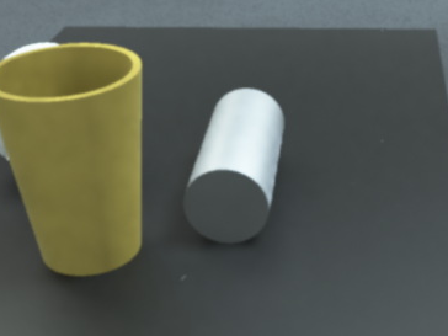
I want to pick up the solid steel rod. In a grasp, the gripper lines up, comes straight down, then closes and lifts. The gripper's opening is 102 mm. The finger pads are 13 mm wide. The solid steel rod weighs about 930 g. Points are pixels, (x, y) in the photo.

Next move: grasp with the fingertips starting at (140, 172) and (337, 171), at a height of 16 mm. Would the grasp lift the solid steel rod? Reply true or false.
true
